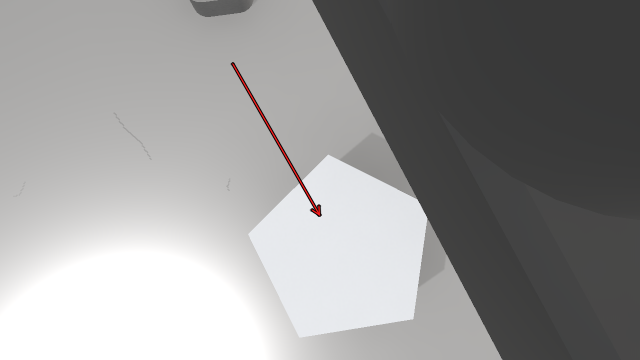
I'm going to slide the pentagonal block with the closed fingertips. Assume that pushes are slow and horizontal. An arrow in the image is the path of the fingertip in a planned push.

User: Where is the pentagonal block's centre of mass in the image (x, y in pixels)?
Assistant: [341, 248]
